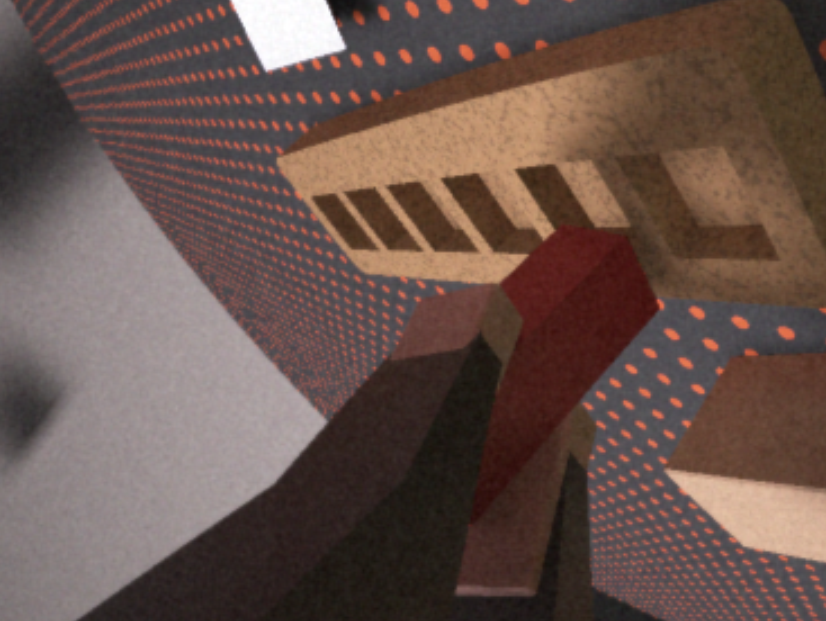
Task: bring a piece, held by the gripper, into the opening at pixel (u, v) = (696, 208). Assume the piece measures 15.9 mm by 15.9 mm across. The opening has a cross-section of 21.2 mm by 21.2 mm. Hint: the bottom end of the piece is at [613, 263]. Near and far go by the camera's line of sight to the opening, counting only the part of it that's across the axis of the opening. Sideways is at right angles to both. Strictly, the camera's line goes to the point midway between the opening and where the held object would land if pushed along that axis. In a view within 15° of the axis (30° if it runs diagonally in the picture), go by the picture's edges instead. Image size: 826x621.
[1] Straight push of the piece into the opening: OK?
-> Not yet. Swing the piece's tail end 6 degrees right, pivoting on its tip. Roll it 6 degrees counterclockwise, as seen from its tail end. Shift the piece 5 mm right and 21 mm to the near side. Then slide it straight in.
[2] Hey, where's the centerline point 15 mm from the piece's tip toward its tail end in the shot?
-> [556, 322]
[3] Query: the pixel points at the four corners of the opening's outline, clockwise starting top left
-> [614, 157], [723, 146], [780, 260], [675, 257]
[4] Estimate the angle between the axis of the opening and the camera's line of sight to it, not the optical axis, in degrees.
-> 54
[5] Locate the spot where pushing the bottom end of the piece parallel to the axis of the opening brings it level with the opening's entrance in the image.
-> [626, 245]
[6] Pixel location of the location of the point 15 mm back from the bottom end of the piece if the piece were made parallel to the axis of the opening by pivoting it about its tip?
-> [563, 327]
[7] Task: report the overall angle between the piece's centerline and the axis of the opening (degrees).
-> 6
